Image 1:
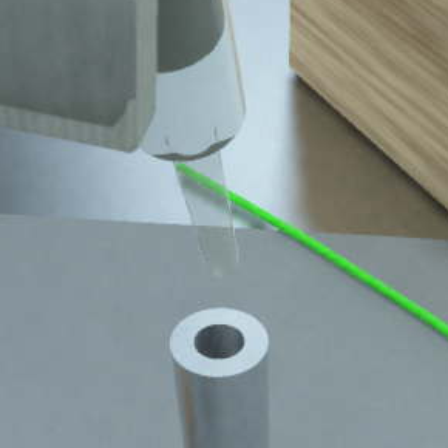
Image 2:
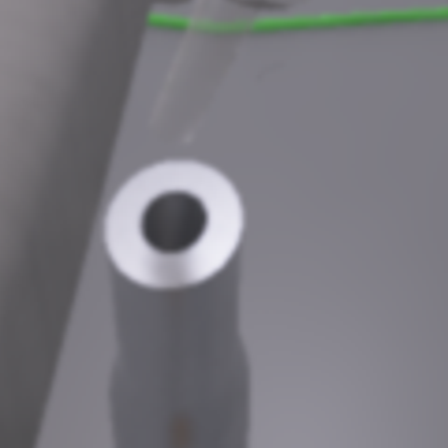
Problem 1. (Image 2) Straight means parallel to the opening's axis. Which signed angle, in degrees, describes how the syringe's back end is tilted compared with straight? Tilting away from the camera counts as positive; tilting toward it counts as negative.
-6°
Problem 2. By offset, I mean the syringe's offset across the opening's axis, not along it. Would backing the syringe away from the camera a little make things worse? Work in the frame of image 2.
Yes
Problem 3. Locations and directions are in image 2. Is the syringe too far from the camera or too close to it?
Too far from the camera, by 1.1 mm.
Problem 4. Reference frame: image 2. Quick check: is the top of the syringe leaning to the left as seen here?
No.
